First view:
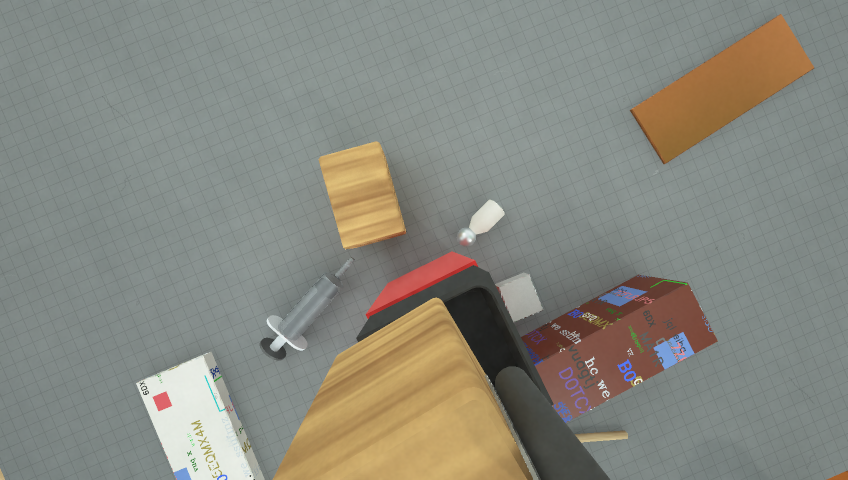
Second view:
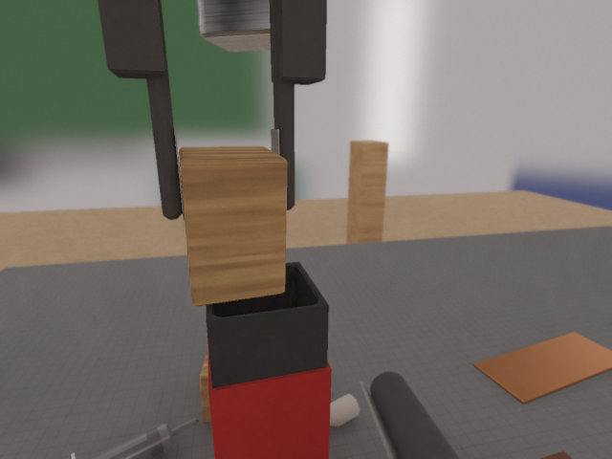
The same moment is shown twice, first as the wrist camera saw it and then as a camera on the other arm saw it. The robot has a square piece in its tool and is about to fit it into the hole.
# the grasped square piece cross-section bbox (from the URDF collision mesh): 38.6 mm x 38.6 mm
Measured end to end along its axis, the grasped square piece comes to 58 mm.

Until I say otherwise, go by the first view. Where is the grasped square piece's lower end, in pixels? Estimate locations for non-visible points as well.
[416, 375]
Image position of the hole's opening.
[455, 371]
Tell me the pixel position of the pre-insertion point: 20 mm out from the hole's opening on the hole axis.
[463, 402]
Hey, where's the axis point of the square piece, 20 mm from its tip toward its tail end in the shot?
[419, 411]
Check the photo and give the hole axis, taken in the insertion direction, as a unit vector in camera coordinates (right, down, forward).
[-0.01, 0.00, 1.00]
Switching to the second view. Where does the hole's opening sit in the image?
[261, 286]
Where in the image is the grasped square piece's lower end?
[234, 279]
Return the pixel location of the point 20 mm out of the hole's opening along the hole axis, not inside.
[259, 245]
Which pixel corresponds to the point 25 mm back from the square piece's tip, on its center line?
[232, 229]
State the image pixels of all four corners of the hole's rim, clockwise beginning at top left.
[211, 272], [295, 263], [321, 303], [213, 317]
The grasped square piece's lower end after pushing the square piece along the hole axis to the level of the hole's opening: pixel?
[234, 284]
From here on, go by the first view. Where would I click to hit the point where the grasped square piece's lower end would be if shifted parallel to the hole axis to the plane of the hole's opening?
[416, 372]
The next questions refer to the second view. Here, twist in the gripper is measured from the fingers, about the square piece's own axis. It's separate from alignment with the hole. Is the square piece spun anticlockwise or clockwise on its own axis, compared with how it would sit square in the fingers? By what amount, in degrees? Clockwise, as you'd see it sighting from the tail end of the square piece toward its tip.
0.0°
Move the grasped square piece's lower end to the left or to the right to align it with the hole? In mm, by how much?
Right, 12 mm
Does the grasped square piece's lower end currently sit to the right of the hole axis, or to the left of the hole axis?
Left
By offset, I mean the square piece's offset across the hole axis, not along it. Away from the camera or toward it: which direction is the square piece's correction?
Toward the camera.
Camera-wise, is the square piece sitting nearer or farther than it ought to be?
farther
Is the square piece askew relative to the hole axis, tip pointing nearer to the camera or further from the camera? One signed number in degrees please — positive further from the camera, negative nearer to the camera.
3.4
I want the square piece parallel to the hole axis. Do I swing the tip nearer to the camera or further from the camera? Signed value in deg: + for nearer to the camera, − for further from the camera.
3.4
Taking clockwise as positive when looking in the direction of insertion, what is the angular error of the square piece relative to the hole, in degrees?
-4.3°
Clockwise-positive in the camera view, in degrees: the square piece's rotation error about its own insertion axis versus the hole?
-4.3°
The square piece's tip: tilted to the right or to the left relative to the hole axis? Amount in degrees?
Left, 1.4°
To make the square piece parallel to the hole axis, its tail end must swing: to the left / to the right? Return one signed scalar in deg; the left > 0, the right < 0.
1.4
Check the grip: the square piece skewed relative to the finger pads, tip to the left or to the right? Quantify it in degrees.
Left, 0.8°
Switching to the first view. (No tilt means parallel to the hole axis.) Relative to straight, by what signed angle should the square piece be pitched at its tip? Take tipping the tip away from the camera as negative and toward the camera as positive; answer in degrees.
-3.0°
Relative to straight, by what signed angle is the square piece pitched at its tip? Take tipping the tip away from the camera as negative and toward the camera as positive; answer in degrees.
+3.0°
